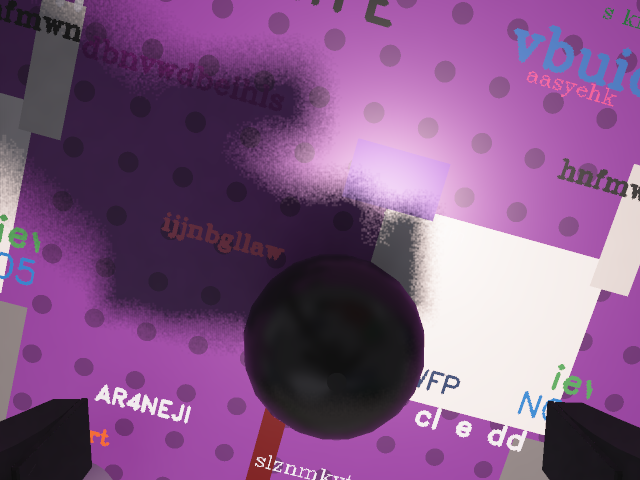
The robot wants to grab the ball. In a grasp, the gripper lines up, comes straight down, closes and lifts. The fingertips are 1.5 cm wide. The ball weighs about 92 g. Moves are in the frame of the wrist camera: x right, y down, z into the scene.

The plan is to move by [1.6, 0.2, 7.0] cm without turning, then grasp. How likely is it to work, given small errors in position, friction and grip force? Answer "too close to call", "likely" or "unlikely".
too close to call

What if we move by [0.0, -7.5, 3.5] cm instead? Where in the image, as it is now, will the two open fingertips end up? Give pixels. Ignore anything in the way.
[150, 103] and [486, 106]

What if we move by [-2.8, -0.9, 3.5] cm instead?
[45, 350] and [381, 352]

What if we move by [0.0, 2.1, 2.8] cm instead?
[141, 474] and [496, 476]

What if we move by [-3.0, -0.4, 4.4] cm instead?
[54, 359] and [371, 361]
